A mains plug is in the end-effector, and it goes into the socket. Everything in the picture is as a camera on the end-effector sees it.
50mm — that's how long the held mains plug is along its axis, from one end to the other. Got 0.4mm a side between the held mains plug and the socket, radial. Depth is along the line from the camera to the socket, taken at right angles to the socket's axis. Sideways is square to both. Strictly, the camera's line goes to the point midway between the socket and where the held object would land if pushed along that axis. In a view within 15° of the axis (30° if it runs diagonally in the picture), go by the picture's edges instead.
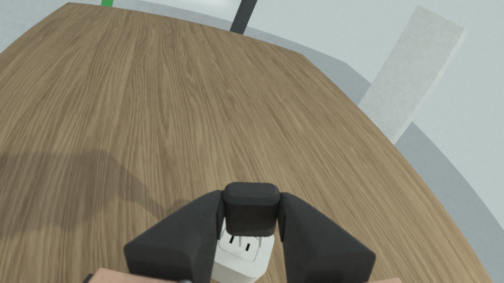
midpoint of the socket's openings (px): [239, 243]
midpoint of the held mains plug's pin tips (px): [250, 243]
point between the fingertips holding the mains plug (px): [251, 203]
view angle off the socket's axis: 35°
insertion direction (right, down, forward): [-0.37, 0.75, 0.55]
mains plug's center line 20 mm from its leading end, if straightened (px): [262, 228]
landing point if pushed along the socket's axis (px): [242, 252]
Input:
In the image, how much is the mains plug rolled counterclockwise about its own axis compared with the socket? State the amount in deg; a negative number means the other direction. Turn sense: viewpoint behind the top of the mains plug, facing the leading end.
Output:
+14
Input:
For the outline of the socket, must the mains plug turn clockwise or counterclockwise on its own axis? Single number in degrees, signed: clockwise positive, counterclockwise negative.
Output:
+14
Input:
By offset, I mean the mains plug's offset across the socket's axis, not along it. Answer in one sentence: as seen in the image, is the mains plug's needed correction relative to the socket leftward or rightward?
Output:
Its needed correction is leftward.
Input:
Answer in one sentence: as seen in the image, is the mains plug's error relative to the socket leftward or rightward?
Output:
Its error is rightward.
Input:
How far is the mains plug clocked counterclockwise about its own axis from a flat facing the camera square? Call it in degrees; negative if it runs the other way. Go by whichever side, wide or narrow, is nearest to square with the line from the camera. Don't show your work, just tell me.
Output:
0
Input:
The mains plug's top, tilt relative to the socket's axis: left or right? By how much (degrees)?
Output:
20° left
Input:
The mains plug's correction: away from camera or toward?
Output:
Away from the camera.
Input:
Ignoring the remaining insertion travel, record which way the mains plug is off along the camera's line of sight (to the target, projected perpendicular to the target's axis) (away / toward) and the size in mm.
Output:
Toward, 4.9 mm
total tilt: 21°
